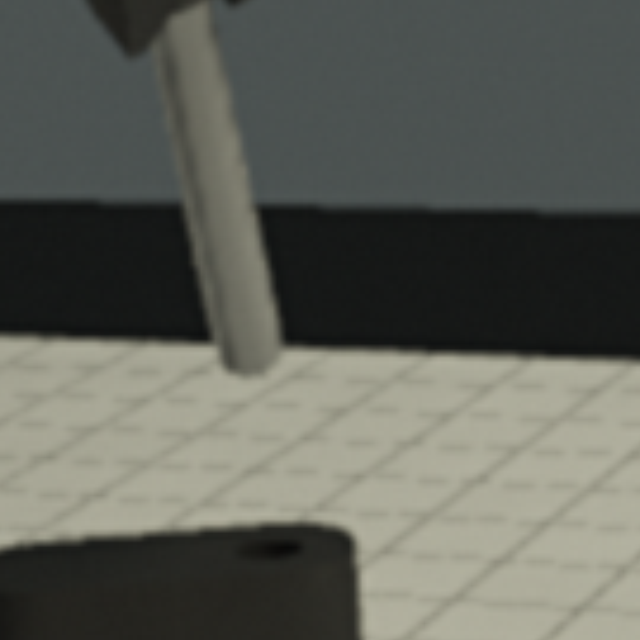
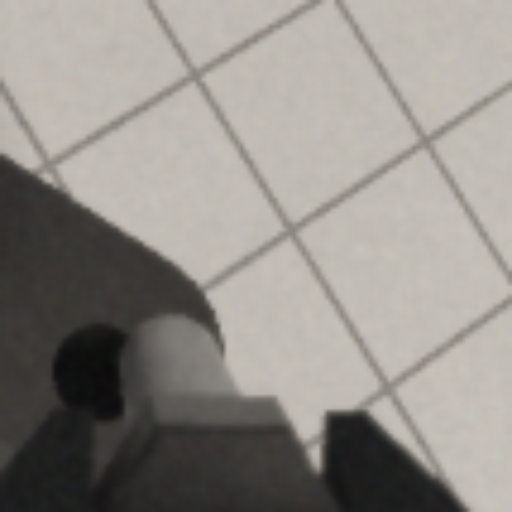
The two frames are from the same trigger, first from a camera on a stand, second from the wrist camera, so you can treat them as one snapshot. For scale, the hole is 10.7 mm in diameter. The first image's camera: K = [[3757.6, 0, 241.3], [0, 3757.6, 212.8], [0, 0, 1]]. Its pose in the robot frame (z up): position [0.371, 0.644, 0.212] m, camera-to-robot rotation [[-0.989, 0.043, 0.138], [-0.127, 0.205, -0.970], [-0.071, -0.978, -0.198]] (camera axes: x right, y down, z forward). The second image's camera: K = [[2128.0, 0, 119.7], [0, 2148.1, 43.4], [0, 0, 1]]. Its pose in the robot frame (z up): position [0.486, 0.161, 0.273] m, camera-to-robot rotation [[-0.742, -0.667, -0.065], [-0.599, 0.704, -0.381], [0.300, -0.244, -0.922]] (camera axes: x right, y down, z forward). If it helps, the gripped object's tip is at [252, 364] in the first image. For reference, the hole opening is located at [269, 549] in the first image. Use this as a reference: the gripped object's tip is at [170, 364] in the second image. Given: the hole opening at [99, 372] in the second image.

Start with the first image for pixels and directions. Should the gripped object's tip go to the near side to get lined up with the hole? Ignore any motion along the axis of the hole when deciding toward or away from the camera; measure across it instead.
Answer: No
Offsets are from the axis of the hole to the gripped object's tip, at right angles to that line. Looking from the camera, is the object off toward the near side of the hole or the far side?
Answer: Near side
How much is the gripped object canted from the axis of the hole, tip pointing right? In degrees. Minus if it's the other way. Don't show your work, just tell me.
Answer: 6.4
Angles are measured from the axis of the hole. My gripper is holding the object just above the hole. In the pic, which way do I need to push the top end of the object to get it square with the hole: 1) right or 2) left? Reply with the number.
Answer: 1
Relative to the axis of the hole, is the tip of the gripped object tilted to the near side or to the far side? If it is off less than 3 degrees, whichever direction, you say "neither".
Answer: Far side
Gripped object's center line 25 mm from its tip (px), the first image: [223, 225]
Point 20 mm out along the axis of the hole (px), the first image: [260, 422]
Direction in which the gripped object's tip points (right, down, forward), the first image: [0.17, 0.83, 0.53]
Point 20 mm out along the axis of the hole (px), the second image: [157, 352]
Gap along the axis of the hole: 29.8 mm
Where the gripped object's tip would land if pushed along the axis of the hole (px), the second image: [82, 393]
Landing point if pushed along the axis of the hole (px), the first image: [266, 555]
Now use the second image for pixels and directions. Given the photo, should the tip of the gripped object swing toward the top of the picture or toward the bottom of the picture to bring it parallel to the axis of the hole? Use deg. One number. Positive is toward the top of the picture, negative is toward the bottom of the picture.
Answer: -7.9
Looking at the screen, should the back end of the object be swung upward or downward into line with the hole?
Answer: upward
